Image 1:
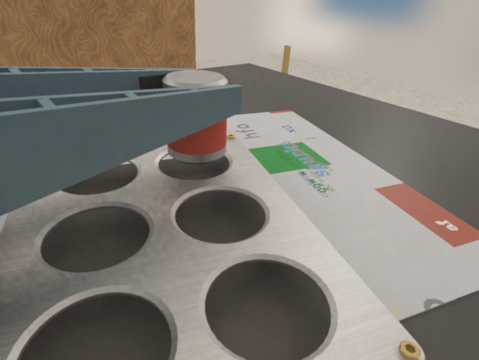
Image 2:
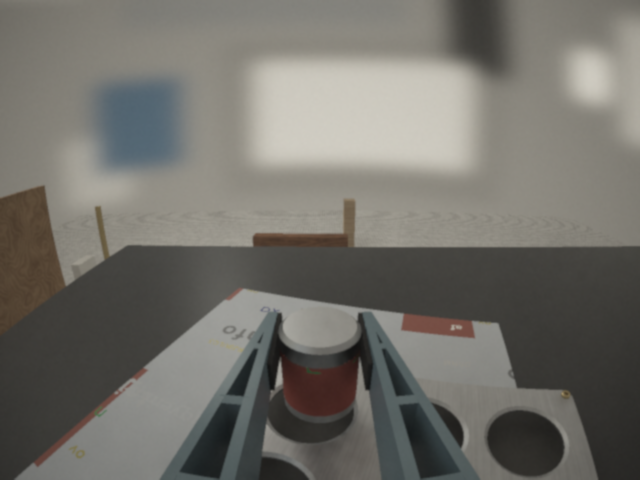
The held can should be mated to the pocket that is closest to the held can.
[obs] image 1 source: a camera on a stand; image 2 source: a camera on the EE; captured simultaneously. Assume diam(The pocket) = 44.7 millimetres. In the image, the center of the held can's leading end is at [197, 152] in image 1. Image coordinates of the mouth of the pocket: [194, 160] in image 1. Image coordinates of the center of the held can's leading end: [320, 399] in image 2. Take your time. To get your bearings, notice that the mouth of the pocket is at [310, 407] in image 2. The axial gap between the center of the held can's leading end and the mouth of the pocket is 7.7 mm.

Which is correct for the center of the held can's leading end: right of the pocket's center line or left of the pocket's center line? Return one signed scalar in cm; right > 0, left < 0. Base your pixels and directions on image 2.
0.5
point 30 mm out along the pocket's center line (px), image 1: [193, 114]
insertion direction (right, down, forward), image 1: [-0.04, 0.86, 0.50]
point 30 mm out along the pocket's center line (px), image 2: [309, 365]
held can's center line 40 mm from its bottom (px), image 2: [319, 335]
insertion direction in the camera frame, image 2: [0.00, 0.95, 0.31]
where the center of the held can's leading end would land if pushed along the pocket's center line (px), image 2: [320, 409]
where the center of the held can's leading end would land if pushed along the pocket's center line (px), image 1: [197, 163]
